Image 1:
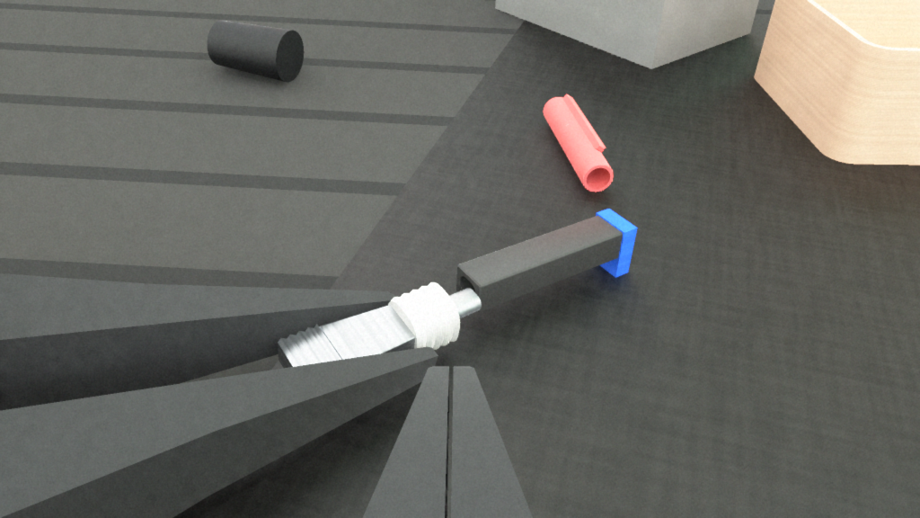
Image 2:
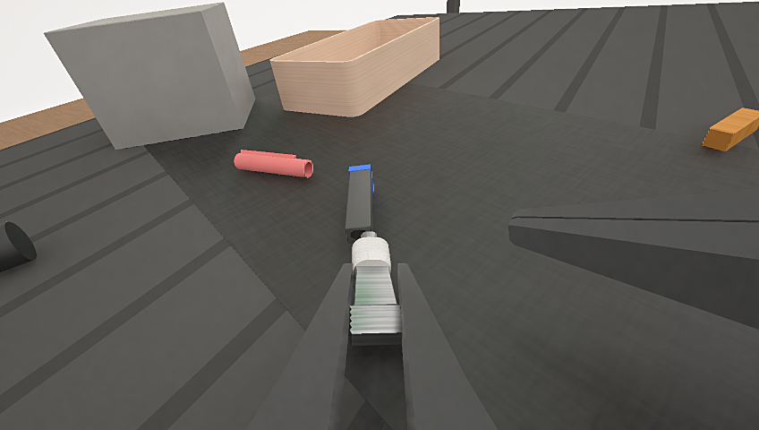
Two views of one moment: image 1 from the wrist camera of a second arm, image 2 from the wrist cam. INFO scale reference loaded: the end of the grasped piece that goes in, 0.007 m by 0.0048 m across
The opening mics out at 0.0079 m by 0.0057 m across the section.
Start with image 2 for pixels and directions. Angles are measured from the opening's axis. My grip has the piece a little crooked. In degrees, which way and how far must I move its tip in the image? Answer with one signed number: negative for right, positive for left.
-3°
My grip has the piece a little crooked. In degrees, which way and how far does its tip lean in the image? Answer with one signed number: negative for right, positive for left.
3°
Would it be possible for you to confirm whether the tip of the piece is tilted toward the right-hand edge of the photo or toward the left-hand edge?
It is tilted toward the left-hand edge.
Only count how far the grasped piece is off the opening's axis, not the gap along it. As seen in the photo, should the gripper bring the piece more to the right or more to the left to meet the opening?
It should bring it more to the left.
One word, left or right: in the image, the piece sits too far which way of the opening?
right
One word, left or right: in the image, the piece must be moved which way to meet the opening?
left
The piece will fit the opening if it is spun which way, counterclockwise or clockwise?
counterclockwise
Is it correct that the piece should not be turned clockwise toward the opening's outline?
Yes
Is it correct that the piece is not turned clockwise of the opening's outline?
No
